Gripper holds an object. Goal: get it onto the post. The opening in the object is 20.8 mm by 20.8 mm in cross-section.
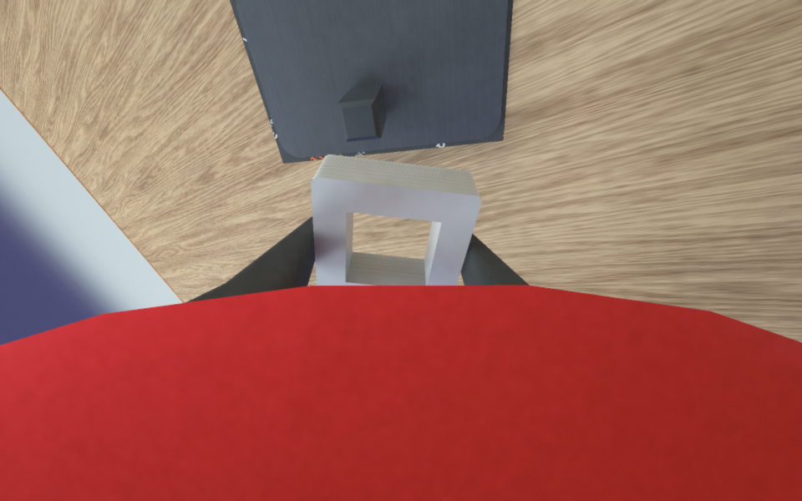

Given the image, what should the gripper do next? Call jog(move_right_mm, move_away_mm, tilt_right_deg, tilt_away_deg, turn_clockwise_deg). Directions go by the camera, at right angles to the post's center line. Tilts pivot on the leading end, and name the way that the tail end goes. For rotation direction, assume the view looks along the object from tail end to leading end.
jog(-19.6, -1.6, -1, -2, -13)

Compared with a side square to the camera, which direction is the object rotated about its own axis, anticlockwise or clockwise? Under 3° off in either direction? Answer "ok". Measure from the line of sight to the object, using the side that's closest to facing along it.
ok
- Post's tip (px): [359, 122]
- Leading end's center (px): [392, 225]
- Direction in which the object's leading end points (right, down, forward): [0.02, -0.61, 0.80]
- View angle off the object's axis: 33°
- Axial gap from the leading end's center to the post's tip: 77.7 mm
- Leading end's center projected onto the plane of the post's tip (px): [399, 139]
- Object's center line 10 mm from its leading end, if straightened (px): [390, 246]
